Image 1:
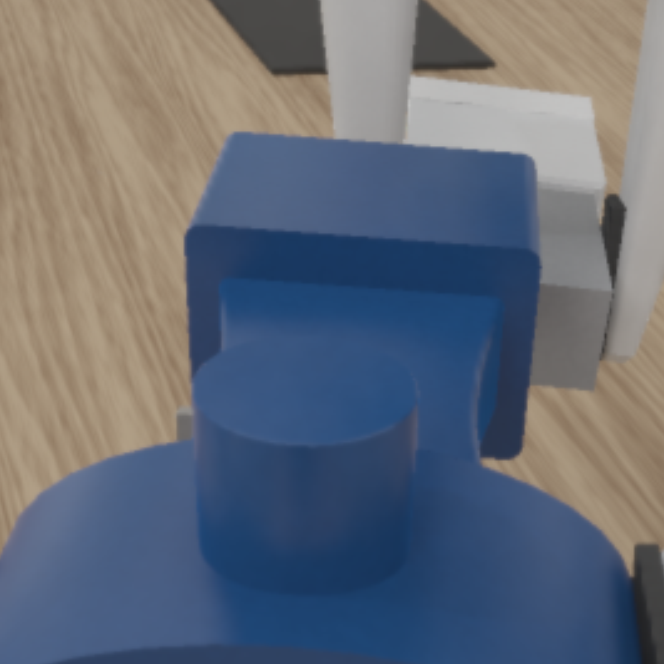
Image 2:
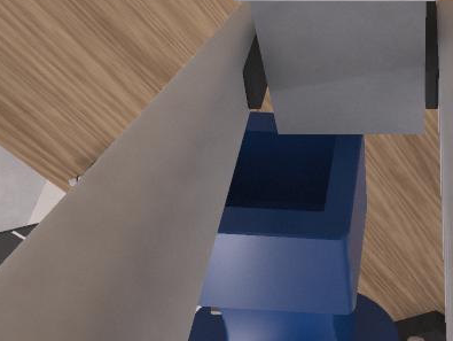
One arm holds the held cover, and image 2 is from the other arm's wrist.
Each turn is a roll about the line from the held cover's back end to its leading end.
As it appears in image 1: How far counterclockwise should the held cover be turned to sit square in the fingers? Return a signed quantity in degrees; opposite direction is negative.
4

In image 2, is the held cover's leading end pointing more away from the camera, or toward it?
toward

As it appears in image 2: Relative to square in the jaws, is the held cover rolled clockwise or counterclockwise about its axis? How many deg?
counterclockwise, 4°

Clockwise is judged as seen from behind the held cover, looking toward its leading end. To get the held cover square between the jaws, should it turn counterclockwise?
yes
